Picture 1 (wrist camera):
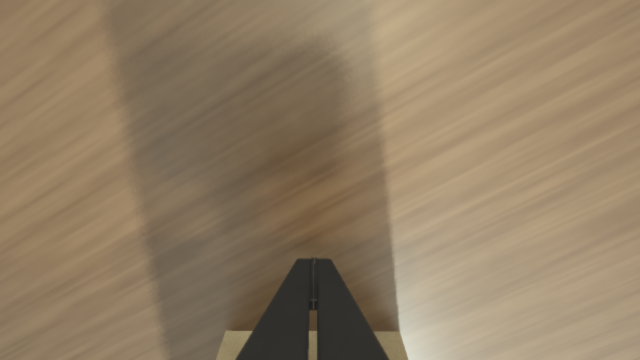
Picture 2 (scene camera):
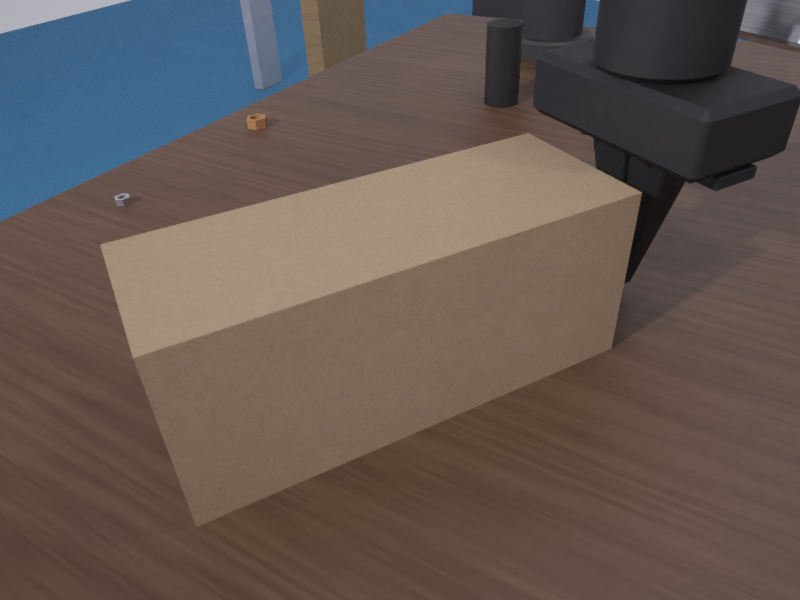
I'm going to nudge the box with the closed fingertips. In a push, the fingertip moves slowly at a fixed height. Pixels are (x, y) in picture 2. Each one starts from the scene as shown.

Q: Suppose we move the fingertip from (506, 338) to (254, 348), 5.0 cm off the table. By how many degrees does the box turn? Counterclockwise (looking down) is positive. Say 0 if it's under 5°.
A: -15

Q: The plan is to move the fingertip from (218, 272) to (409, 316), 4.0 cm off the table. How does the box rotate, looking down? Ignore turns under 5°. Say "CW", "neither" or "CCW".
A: CCW

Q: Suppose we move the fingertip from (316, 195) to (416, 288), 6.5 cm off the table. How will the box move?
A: It slides along with almost no turn.

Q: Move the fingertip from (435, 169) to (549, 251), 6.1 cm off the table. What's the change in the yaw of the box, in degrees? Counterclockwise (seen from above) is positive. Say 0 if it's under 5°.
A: -33

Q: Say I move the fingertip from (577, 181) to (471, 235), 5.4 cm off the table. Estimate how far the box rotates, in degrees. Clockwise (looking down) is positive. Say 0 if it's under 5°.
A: 0

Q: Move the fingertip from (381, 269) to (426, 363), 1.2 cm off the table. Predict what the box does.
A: It slides, and turns clockwise by about 25° (seen from above).

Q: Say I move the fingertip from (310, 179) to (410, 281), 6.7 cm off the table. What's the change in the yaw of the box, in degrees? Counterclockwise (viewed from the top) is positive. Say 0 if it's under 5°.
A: 0

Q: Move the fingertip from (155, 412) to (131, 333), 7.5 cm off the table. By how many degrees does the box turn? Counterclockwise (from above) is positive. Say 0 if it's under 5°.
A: -13
